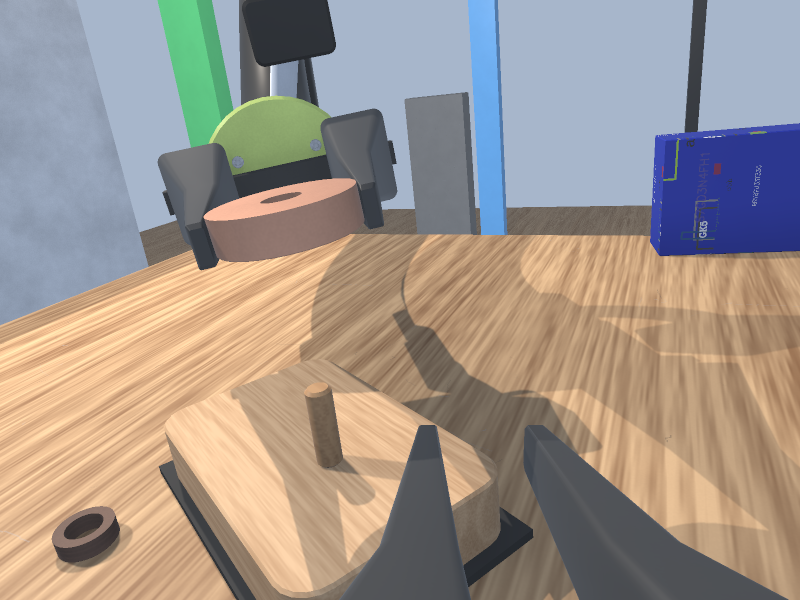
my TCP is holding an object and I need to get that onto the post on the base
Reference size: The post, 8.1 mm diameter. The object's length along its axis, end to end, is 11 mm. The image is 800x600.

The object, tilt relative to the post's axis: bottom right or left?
Right
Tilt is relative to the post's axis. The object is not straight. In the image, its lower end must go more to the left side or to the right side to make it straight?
left
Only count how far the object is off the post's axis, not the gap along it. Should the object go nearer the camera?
Yes
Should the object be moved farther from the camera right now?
No
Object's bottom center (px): (291, 236)
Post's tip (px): (317, 387)
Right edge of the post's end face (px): (327, 385)
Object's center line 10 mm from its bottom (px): (281, 200)
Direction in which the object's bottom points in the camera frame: [0.19, 0.91, 0.36]
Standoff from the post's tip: 45 mm
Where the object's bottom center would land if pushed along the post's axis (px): (317, 382)
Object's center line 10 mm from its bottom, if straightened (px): (285, 199)
